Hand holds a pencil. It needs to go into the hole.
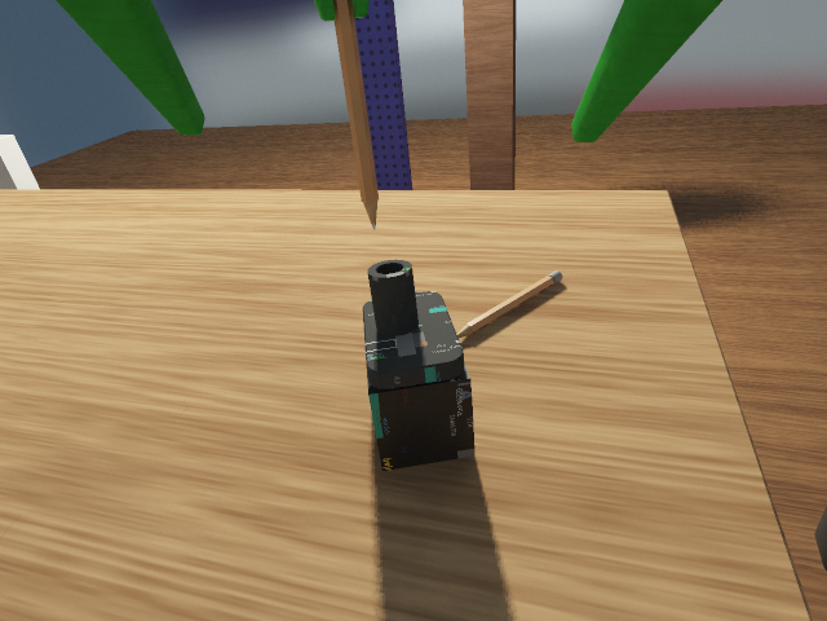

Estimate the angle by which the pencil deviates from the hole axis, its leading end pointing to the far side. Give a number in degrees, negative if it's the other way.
-0.4
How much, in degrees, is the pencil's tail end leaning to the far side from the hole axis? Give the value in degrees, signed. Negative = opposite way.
0.4
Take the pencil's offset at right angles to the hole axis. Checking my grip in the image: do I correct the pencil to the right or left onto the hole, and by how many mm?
Right, 4.9 mm
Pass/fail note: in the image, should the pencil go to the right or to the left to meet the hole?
To the right
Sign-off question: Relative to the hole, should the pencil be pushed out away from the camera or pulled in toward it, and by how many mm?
In toward the camera, 10.8 mm
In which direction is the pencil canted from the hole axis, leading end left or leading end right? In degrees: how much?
Left, 0.1 degrees
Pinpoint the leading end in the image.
(374, 229)
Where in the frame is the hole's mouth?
(389, 268)
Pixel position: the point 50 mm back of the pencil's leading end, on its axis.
(359, 126)
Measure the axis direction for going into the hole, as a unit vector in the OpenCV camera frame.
[0.11, 0.89, 0.45]
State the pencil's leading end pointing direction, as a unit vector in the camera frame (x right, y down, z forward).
[0.10, 0.89, 0.45]
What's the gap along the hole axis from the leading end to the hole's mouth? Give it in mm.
17.6 mm
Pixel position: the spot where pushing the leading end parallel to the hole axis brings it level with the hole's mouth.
(379, 261)
